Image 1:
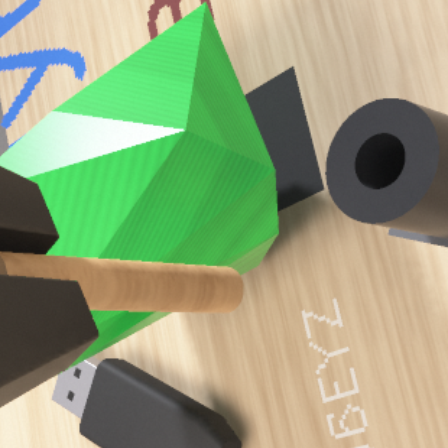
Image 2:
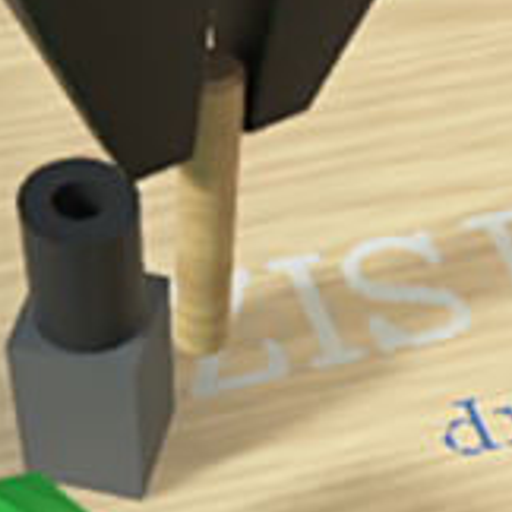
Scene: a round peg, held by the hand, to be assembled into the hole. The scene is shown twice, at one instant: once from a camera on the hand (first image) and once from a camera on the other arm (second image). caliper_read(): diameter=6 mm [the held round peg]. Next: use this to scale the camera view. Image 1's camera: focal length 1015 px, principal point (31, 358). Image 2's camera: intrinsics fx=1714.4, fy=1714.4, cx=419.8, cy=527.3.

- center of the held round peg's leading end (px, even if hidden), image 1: (229, 290)
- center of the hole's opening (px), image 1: (379, 161)
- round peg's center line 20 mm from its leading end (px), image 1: (118, 285)
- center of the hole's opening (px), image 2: (78, 200)
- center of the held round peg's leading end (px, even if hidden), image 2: (201, 339)
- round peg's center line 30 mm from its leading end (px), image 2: (209, 142)
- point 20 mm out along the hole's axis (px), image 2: (66, 66)
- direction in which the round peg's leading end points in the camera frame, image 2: [-0.13, 0.54, 0.83]
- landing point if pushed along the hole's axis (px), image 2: (201, 340)
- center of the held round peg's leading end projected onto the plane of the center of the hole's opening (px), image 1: (230, 290)

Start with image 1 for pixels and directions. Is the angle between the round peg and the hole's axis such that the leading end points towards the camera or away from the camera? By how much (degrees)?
towards, 1°

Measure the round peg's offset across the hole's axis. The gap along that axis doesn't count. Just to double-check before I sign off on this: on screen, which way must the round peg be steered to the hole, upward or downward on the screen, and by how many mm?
Upward, 18 mm

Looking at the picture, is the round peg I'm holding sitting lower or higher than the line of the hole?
lower

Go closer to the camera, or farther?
Closer.

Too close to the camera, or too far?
Too far.

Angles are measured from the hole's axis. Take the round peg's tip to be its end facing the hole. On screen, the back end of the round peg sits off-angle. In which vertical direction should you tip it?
Up

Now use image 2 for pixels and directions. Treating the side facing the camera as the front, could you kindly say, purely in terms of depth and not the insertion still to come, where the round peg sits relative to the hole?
In front of it

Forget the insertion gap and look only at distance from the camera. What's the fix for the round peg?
Move it away from the camera.
